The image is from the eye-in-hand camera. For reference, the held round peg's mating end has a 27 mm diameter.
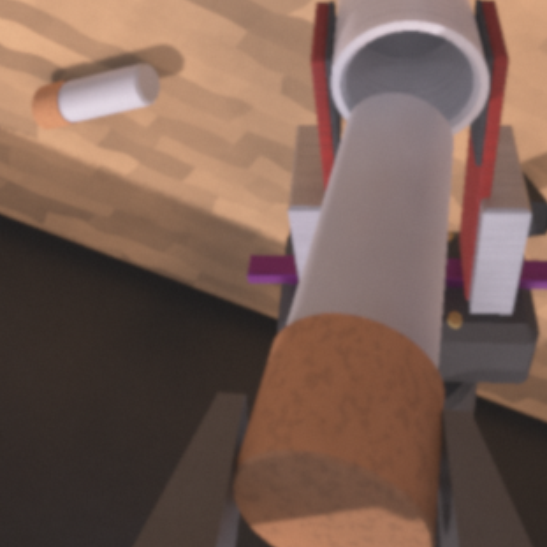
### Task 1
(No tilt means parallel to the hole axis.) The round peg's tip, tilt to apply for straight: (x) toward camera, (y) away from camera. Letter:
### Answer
x
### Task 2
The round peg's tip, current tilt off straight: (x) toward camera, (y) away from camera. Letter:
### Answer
y
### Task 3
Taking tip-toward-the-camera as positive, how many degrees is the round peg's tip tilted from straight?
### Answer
-3 degrees
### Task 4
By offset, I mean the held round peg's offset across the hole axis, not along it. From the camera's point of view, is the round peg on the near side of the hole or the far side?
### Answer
The far side.
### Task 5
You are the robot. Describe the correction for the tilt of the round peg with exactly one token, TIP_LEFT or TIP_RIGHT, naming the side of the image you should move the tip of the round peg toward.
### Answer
TIP_LEFT
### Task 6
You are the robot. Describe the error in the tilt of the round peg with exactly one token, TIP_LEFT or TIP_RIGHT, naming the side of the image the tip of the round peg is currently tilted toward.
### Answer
TIP_RIGHT
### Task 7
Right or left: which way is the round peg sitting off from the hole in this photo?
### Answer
left
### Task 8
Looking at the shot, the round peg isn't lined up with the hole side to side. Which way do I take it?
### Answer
Right
